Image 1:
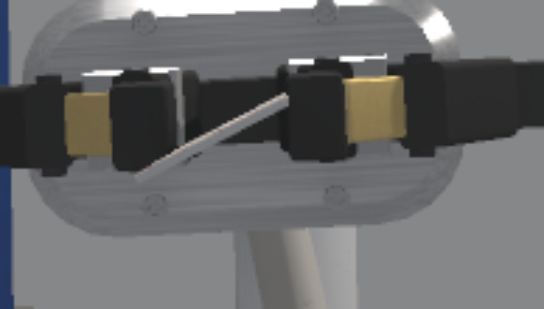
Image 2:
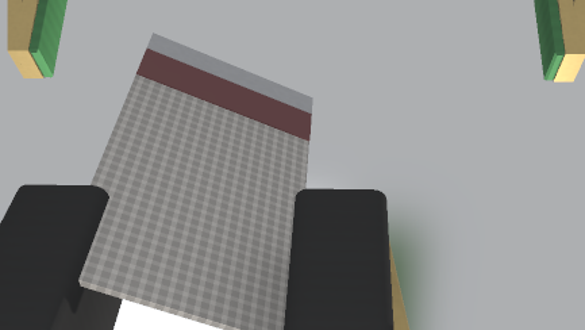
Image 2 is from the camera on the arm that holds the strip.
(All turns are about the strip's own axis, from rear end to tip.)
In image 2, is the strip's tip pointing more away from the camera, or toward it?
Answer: Away
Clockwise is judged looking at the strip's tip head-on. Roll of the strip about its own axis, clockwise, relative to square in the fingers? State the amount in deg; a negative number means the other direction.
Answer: -24
